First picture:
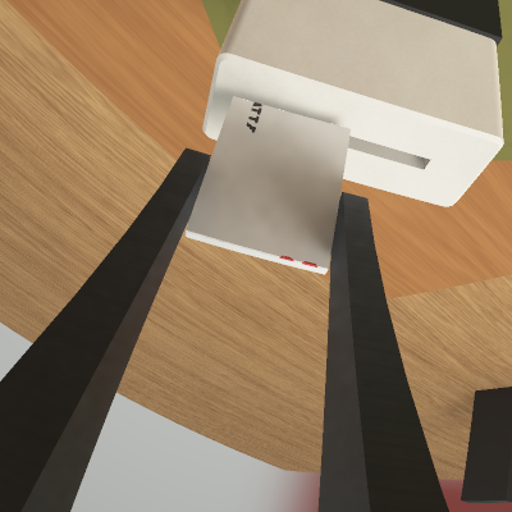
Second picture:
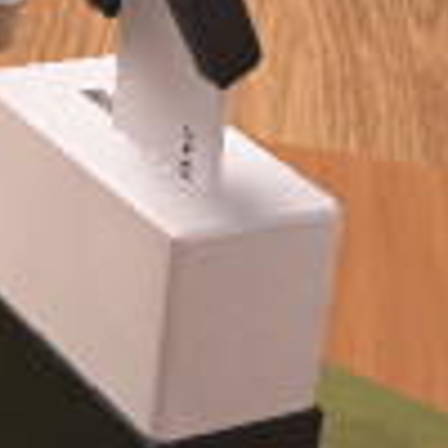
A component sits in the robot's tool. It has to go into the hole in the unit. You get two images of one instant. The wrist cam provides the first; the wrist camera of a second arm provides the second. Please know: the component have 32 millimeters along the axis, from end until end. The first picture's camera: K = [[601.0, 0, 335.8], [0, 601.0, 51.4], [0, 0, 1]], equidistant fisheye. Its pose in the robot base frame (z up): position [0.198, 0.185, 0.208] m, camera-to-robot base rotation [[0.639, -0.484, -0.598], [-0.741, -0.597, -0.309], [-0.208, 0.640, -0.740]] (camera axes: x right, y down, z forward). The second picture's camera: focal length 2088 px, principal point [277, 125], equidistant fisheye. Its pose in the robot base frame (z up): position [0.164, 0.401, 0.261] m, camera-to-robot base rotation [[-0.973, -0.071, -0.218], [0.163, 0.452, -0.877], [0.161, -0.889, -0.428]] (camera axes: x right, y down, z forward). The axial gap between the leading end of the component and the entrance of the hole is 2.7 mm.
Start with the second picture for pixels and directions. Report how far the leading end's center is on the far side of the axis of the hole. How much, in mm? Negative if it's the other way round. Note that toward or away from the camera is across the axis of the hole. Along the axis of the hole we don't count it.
-18.7
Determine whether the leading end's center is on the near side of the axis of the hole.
Yes
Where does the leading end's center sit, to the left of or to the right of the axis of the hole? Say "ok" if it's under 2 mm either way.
Right
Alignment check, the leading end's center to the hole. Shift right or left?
Left
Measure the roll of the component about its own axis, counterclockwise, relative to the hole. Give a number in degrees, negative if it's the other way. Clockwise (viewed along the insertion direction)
2
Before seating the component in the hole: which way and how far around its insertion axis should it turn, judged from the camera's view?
clockwise 2°
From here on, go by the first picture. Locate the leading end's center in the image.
[291, 115]
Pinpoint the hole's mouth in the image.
[370, 148]
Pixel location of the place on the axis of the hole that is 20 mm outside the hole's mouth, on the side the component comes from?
[360, 228]
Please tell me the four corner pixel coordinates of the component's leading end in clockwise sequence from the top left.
[233, 95], [351, 128], [348, 134], [232, 102]
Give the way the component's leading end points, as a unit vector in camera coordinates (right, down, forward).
[0.13, -0.64, 0.76]
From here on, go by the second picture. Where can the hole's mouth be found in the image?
[132, 121]
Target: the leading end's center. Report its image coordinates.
[164, 158]
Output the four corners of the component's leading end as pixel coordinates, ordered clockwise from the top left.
[111, 127], [124, 124], [219, 191], [206, 194]
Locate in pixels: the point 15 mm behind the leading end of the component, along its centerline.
[172, 58]
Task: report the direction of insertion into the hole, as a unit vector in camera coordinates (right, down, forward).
[-0.12, 0.92, 0.38]
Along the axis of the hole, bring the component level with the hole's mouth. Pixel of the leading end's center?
[162, 176]
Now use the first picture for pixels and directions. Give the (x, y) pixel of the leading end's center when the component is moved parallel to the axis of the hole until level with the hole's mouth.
[293, 105]
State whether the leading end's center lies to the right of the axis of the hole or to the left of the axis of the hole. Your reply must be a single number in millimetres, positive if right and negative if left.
-17.2
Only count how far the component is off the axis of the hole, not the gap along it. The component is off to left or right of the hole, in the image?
Left
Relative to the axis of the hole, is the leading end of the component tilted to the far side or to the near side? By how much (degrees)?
Far side, 2°
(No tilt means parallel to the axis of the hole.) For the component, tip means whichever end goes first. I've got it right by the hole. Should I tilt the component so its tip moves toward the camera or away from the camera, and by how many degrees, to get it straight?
Tip toward the camera, 2°
